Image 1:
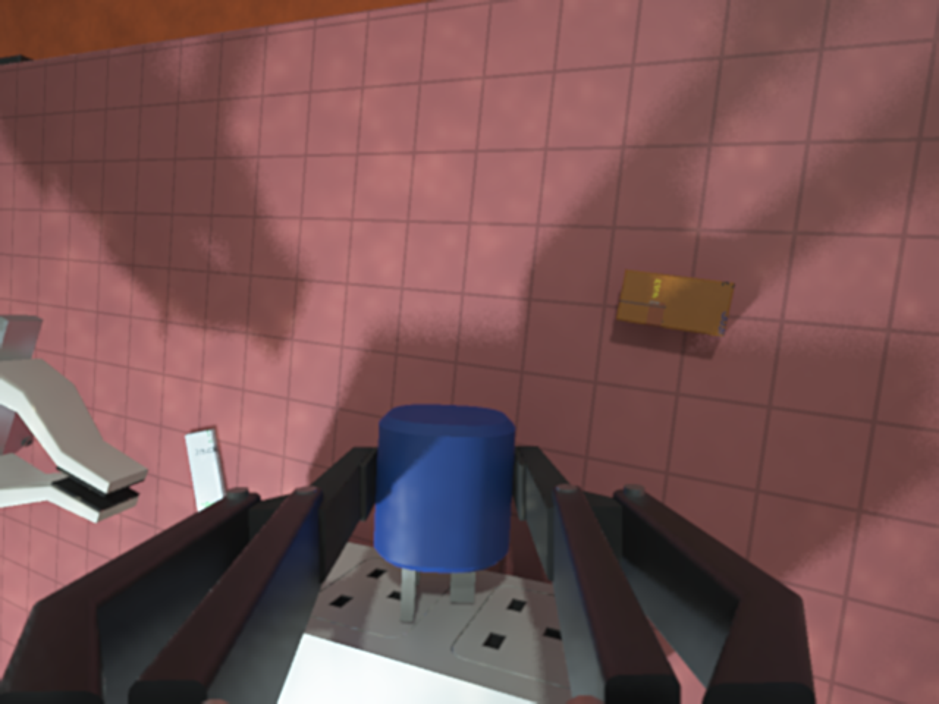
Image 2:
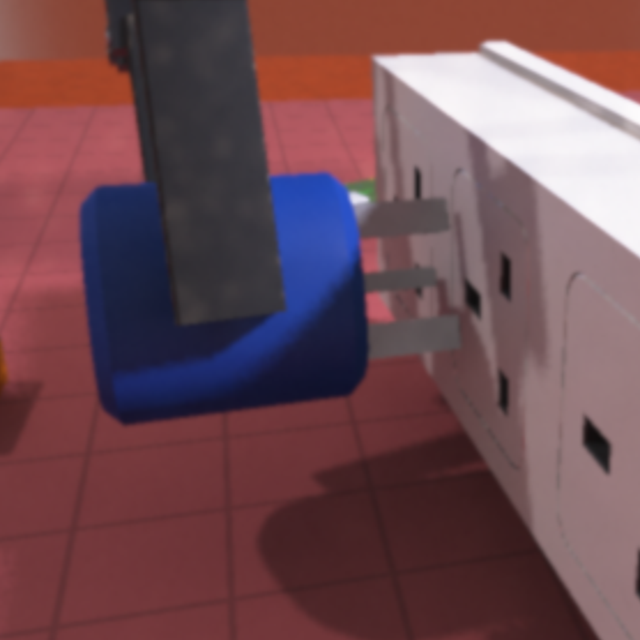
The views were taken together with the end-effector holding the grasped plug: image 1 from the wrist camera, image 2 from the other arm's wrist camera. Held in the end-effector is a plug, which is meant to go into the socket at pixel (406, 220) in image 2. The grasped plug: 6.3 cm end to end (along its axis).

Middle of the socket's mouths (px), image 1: [535, 629]
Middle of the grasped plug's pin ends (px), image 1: [439, 599]
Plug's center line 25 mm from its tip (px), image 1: [442, 526]
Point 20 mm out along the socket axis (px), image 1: [536, 565]
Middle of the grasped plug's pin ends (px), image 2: [440, 275]
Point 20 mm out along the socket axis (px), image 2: [317, 229]
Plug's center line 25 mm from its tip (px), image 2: [312, 287]
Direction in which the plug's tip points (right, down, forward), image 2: [0.94, -0.10, 0.33]
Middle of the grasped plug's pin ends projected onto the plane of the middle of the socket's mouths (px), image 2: [450, 274]
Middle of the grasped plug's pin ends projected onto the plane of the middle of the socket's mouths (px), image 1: [439, 605]

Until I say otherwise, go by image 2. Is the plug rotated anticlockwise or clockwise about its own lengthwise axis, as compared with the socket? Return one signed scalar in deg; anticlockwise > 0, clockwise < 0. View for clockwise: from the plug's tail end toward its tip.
23

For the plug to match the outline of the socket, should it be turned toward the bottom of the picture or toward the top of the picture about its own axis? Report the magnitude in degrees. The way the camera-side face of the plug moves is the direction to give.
23 deg down

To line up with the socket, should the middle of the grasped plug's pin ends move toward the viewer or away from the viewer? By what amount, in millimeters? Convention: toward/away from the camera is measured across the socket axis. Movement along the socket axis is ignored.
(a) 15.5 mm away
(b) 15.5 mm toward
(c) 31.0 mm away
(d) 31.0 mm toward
c

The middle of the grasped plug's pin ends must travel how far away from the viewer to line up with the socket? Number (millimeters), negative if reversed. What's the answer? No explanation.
31.0

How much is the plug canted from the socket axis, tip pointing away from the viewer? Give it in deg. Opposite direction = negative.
-2

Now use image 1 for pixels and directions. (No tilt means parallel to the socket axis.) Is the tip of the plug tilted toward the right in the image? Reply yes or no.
no

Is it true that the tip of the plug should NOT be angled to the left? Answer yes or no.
yes
